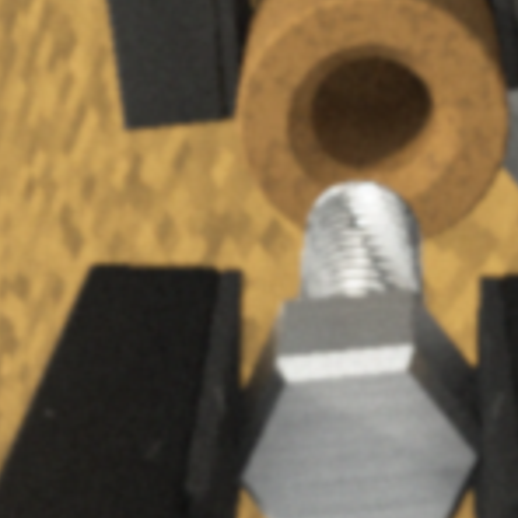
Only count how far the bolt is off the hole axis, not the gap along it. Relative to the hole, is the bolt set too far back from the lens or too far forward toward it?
Too far back from the lens, 6 mm.
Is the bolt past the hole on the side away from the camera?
Yes
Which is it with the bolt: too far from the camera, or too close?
Too far from the camera, 6 mm.
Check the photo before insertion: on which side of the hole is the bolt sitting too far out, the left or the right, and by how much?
The left, 1 mm
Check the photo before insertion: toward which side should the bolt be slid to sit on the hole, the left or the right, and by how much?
The right, 1 mm
